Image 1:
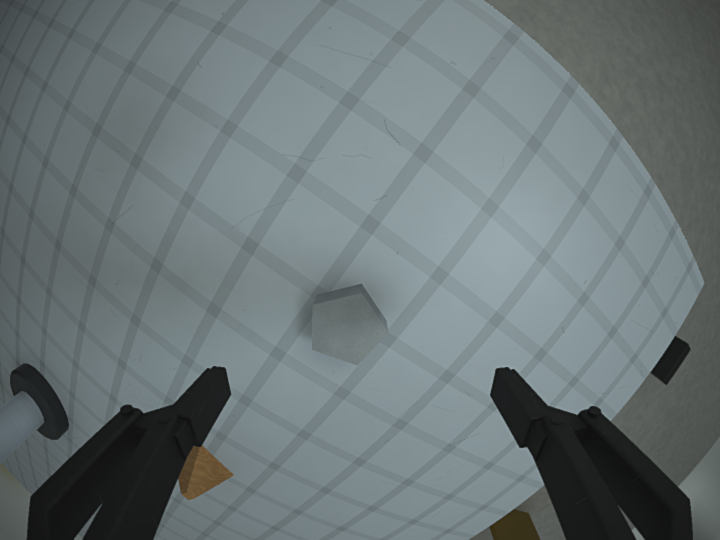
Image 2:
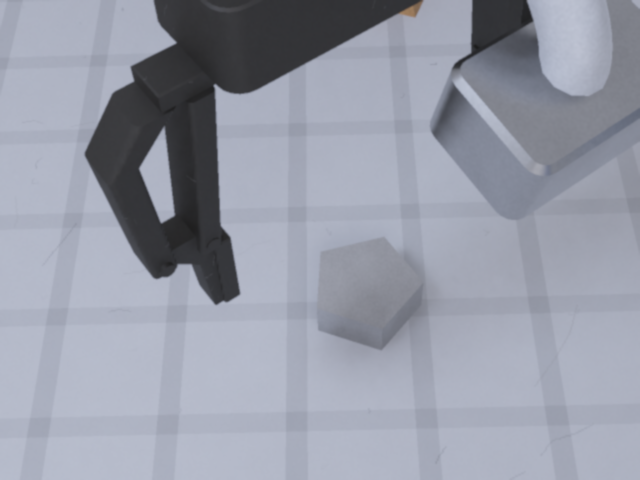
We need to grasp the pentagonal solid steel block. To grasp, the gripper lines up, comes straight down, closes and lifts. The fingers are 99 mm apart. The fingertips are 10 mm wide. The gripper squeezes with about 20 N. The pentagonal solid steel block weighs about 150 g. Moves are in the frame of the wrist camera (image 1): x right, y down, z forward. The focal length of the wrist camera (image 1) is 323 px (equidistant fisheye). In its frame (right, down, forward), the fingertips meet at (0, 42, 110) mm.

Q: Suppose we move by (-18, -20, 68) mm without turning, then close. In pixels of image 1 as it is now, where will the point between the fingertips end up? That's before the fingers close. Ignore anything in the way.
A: (327, 310)

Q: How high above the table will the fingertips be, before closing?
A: 2 mm

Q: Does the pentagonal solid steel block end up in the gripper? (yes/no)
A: yes
